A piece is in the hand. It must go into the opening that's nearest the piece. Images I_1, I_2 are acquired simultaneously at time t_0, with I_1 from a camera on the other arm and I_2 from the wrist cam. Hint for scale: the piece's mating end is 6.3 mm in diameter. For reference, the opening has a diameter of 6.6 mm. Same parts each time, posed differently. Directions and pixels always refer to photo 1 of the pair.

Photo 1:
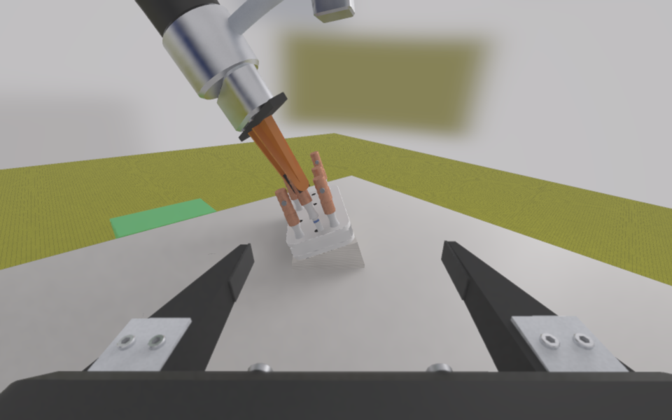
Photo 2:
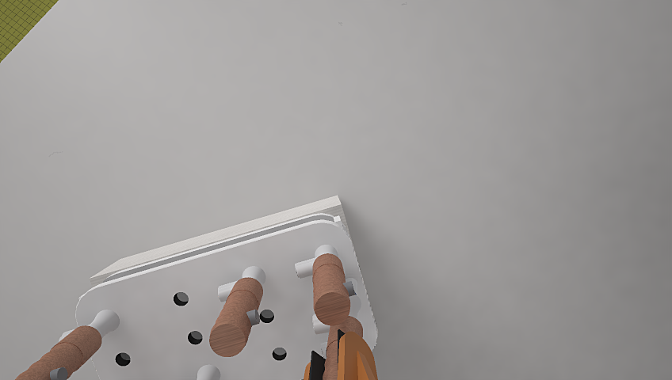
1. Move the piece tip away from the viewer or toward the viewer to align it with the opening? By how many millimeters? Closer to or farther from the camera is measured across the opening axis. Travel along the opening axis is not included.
7.6 mm away
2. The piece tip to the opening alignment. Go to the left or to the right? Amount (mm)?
3.7 mm left
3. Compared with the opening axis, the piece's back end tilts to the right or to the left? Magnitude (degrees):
5.8° left
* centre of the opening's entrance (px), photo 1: (317, 230)
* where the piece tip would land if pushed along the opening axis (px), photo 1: (321, 232)
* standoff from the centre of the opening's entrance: 2.7 mm

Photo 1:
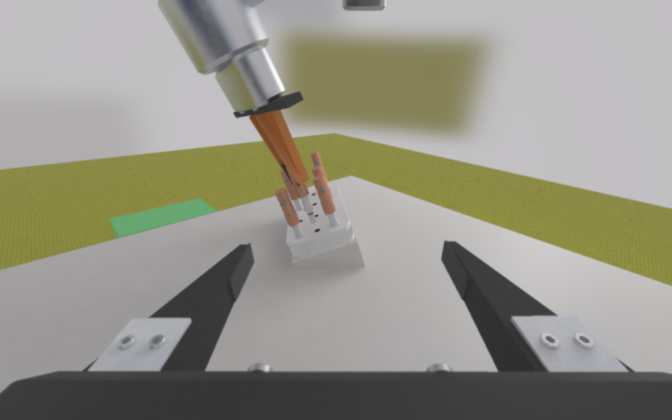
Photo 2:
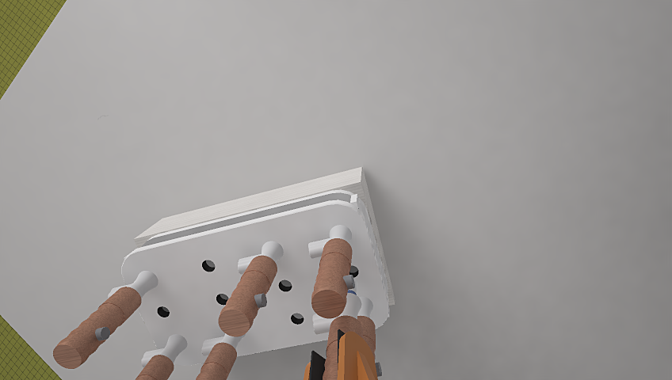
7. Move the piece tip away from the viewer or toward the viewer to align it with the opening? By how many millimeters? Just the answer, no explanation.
0.0 mm
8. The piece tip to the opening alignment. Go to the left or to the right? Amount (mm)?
0.0 mm
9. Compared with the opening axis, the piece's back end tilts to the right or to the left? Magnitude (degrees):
0.0°
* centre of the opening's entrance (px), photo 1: (317, 230)
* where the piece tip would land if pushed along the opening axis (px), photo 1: (317, 230)
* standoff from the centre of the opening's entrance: 10.7 mm

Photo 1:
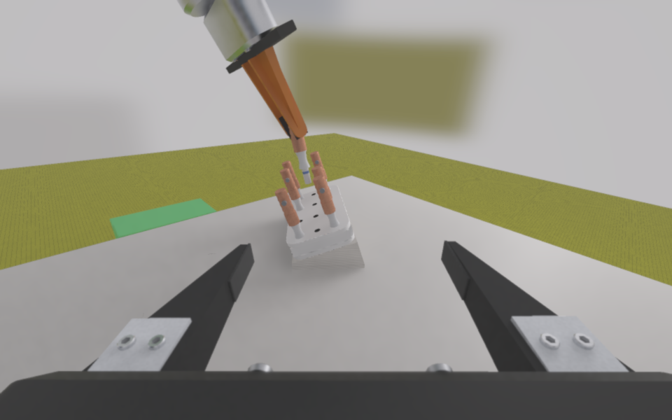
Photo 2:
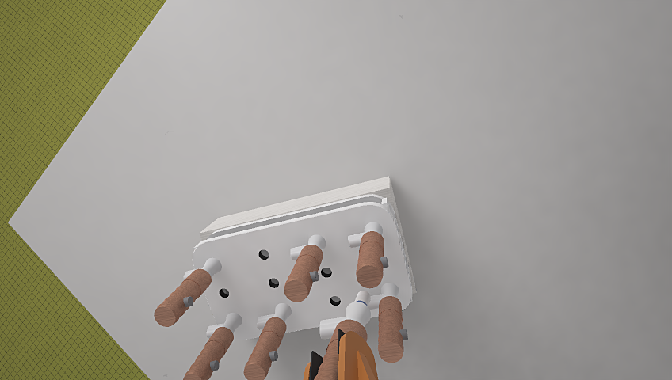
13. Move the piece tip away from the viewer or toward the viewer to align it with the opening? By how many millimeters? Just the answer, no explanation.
4.5 mm toward
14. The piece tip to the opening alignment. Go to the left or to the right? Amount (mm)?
8.9 mm left
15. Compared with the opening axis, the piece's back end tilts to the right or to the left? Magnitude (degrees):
6.9° right
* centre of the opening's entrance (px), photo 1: (317, 230)
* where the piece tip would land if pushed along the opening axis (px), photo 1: (324, 225)
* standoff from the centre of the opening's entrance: 51.0 mm

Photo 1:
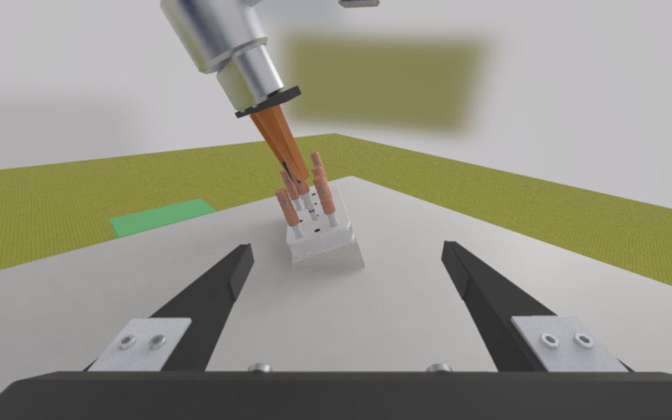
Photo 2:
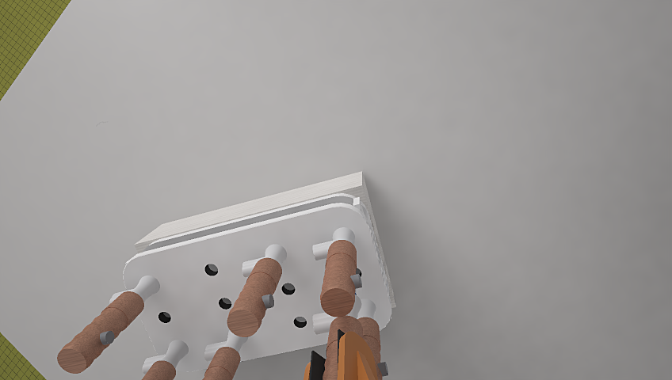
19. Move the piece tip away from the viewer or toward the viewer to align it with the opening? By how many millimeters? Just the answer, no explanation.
0.9 mm toward
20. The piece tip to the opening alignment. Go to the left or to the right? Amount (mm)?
2.2 mm left
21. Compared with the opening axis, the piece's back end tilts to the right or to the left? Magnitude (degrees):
0.8° left
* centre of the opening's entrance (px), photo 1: (317, 230)
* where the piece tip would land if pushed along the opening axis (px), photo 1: (319, 229)
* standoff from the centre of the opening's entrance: 12.1 mm

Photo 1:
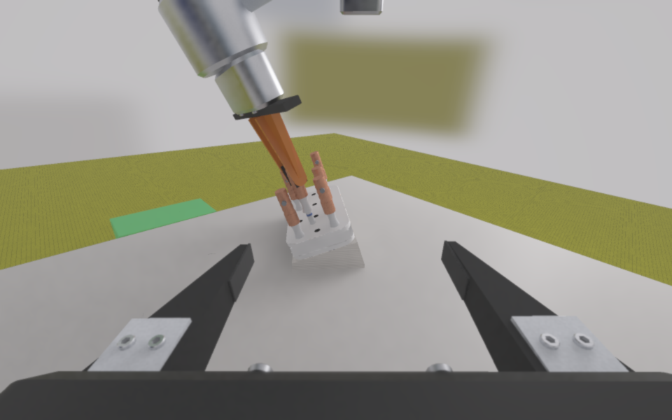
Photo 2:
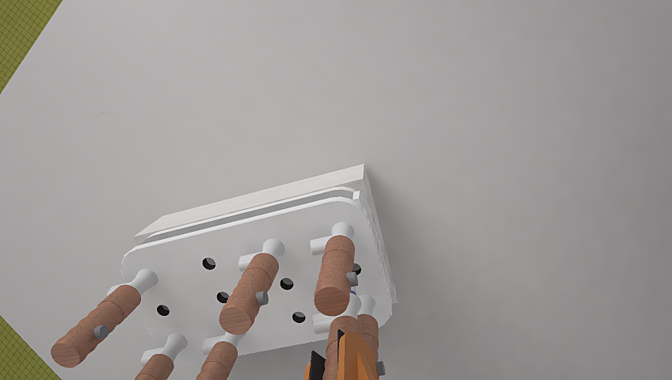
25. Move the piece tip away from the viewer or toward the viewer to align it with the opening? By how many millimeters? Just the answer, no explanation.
2.0 mm toward
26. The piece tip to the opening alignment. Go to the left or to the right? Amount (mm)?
1.6 mm right
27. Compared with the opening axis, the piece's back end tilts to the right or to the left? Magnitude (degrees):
0.0°
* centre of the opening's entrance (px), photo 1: (317, 230)
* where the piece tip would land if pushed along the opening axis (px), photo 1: (315, 230)
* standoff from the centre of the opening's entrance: 8.9 mm

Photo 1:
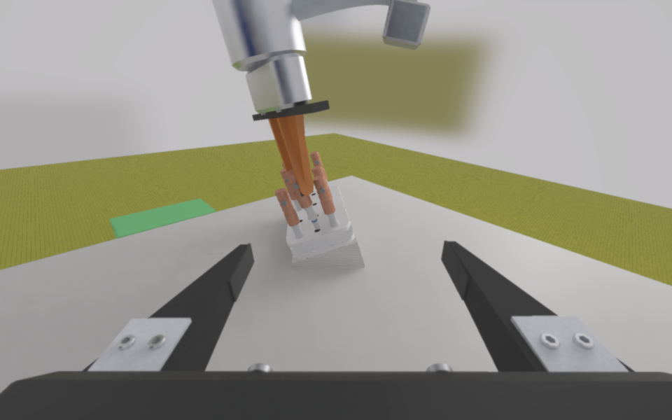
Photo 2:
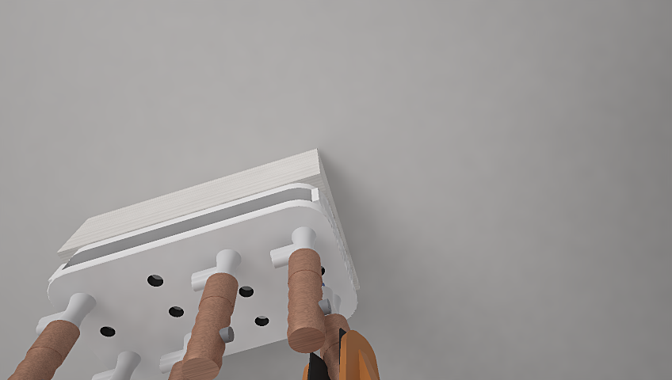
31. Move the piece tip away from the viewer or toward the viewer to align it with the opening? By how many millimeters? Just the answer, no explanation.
1.8 mm toward
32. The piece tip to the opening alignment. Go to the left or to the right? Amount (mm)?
1.8 mm left
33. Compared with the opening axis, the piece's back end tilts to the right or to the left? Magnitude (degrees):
3.9° left
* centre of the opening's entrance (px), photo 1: (317, 230)
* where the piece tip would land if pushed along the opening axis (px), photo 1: (318, 229)
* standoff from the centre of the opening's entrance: 1.8 mm
